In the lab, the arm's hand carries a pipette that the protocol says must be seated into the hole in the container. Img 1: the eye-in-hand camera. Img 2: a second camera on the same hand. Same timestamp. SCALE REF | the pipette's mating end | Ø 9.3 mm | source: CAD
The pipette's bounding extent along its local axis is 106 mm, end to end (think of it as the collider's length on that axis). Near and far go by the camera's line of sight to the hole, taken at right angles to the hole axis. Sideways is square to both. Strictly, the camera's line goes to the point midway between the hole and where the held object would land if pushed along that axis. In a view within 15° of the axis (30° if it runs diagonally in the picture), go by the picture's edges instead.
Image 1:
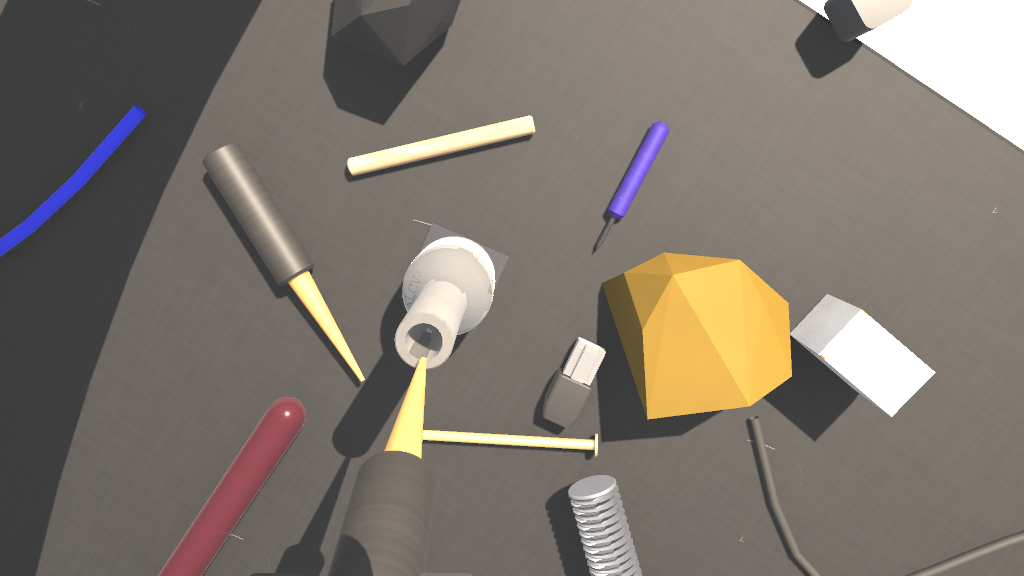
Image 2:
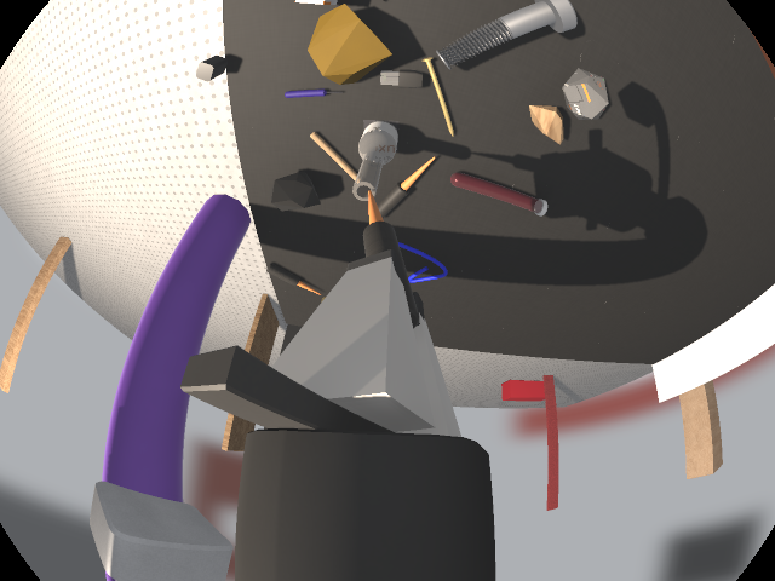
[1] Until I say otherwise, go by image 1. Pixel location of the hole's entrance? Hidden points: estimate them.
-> [423, 341]

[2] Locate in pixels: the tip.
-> [423, 360]

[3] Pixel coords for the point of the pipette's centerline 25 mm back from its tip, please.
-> [411, 413]

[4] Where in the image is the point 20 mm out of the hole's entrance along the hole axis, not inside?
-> [414, 361]

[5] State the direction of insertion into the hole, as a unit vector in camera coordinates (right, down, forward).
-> [0.00, -0.17, 0.98]

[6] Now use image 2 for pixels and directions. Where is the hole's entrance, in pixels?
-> [364, 191]

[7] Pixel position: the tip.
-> [369, 191]

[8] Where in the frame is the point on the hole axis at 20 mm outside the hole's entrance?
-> [359, 209]

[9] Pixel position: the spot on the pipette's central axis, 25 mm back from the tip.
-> [373, 210]

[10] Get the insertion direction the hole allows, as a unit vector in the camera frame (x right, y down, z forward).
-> [0.08, -0.80, 0.59]

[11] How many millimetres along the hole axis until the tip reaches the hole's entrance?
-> 2.1 mm

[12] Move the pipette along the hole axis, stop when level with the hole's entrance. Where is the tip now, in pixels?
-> [370, 189]

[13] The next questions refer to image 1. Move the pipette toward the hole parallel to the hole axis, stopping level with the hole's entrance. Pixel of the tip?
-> [424, 357]

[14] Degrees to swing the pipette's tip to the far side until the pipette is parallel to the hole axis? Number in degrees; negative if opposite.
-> 13

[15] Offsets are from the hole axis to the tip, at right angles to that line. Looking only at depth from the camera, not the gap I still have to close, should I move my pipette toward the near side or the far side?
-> Toward the near side.

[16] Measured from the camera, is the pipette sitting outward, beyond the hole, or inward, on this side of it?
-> Outward

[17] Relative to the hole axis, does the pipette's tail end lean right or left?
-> Right

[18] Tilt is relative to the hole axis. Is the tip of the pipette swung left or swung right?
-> It's swung left.

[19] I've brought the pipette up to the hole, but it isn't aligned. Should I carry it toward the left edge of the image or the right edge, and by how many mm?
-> The left edge, 1.8 mm

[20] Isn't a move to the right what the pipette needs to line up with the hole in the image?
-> No
